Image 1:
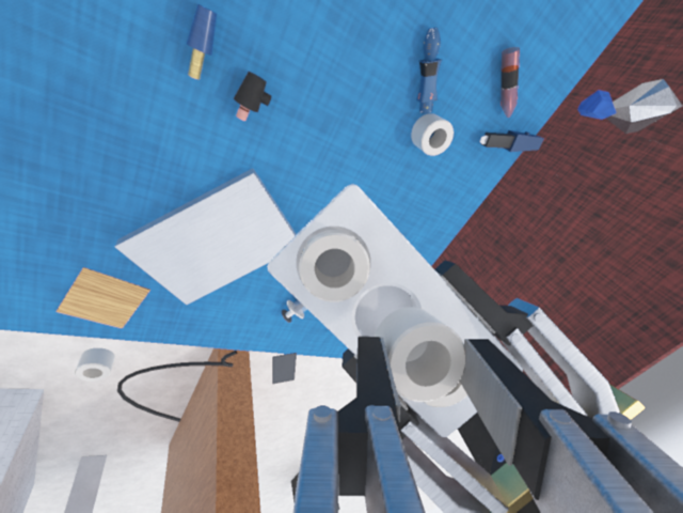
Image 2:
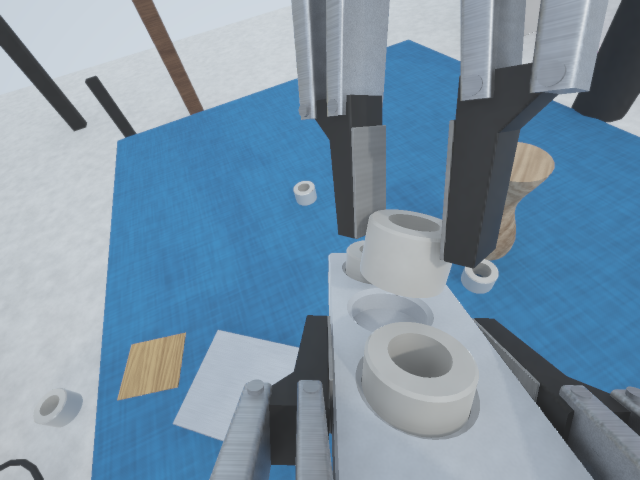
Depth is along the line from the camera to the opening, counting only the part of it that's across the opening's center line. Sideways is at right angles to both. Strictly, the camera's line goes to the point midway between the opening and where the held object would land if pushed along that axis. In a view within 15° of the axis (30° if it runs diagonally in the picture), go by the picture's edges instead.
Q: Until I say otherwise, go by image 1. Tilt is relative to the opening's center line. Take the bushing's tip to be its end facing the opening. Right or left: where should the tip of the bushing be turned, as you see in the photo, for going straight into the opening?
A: right
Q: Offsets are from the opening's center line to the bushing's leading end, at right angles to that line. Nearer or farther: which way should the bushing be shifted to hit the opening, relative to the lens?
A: Nearer
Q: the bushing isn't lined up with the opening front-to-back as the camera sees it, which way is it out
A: back, away from the camera
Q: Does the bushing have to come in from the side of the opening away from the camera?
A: Yes
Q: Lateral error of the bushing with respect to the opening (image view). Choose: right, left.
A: Right
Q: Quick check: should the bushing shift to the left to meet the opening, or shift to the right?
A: It should shift to the left.
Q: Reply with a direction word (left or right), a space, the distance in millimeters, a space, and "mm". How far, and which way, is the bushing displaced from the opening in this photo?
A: right 2.9 mm
